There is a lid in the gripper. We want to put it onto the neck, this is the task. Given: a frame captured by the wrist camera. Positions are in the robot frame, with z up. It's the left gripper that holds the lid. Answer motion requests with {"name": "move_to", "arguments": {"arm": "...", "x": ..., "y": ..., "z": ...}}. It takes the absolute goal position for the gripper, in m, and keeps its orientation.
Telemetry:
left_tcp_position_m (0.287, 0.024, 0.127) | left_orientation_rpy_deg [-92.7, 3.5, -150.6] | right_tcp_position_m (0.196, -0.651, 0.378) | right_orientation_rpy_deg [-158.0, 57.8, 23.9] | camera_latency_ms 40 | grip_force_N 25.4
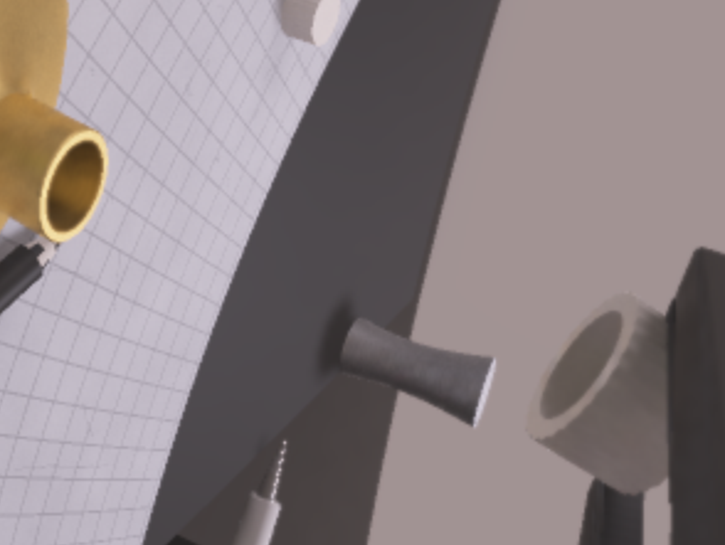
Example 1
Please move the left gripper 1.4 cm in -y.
{"name": "move_to", "arguments": {"arm": "left", "x": 0.287, "y": 0.010, "z": 0.127}}
